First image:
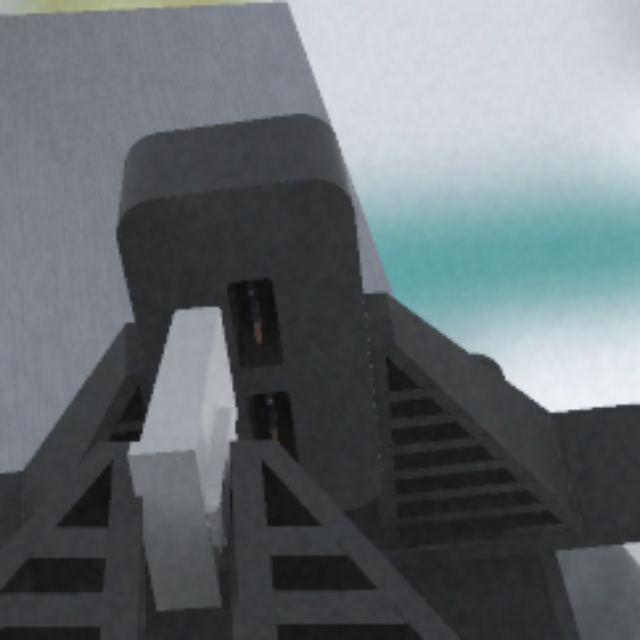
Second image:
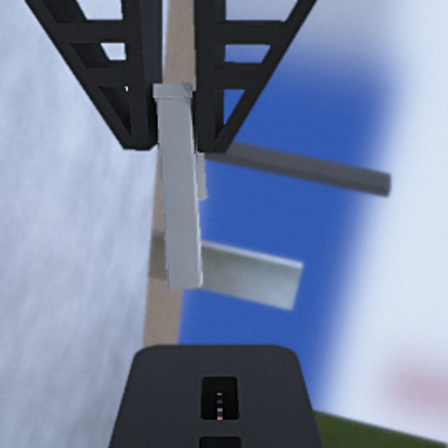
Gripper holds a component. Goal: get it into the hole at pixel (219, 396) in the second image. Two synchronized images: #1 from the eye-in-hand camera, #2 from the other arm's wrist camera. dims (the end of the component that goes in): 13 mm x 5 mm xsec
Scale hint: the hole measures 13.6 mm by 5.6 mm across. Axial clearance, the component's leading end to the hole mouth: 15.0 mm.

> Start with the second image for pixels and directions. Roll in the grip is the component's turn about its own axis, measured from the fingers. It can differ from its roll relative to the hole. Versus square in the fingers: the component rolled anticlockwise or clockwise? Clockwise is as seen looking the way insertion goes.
anticlockwise

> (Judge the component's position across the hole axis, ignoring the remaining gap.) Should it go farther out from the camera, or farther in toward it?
Farther in toward the camera, 7.8 mm.

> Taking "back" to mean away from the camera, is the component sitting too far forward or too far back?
too far back

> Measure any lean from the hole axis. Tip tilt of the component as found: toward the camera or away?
As found, the tip is tilted 14° toward the camera.

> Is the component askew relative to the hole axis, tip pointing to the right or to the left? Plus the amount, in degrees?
right, 3°

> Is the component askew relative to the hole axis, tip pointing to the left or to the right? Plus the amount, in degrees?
right, 3°

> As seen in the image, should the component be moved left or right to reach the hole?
Right

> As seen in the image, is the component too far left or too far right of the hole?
Too far left
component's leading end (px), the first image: [205, 362]
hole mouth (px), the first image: [255, 324]
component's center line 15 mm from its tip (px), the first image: [192, 436]
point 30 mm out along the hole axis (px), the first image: [270, 518]
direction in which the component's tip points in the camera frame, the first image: [0.10, -0.23, 0.97]
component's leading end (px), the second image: [186, 286]
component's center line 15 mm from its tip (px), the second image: [180, 189]
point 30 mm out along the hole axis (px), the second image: [220, 200]
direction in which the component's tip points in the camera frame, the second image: [0.06, 1.00, 0.05]
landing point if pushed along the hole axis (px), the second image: [187, 374]
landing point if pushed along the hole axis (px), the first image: [205, 279]

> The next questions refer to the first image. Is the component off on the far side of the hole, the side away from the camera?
No

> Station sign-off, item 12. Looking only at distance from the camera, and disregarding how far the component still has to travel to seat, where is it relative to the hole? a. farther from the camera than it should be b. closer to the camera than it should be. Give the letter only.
b
